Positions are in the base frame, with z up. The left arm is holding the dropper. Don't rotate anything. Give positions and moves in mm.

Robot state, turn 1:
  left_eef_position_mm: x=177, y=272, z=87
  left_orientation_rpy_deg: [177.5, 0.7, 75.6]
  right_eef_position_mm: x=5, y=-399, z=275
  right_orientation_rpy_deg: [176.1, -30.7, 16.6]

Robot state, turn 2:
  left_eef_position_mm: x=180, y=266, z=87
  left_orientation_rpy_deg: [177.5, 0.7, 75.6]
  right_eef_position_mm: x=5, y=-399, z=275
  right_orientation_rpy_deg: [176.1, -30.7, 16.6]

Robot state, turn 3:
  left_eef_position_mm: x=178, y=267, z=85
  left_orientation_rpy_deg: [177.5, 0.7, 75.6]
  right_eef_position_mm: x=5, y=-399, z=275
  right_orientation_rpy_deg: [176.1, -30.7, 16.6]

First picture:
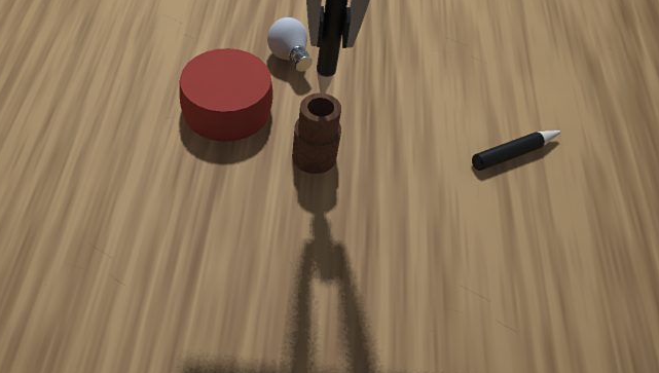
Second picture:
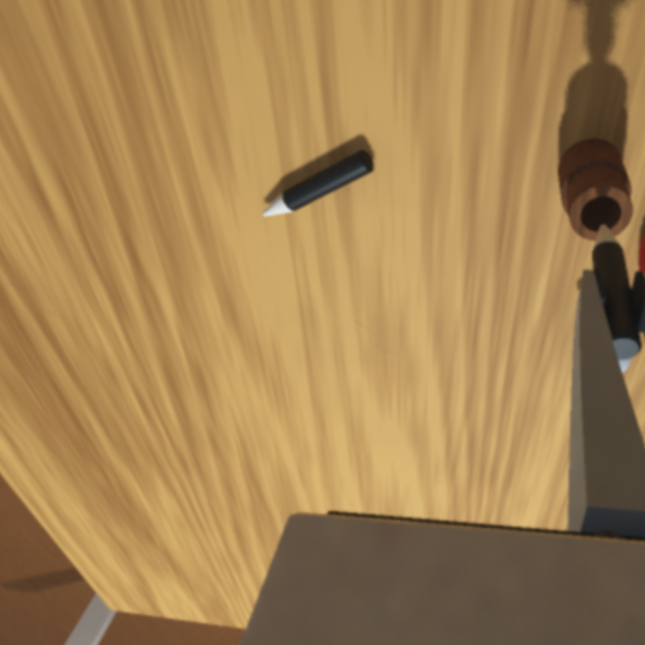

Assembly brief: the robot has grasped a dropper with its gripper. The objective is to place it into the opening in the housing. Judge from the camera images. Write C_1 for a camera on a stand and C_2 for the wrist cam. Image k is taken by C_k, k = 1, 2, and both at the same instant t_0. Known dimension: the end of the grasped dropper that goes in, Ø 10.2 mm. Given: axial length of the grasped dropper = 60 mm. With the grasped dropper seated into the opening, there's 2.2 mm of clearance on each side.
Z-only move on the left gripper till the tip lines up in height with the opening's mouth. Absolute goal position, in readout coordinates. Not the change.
x=178, y=267, z=77

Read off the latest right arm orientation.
[176.1, -30.7, 16.6]

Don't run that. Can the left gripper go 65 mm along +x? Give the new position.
x=243, y=267, z=85
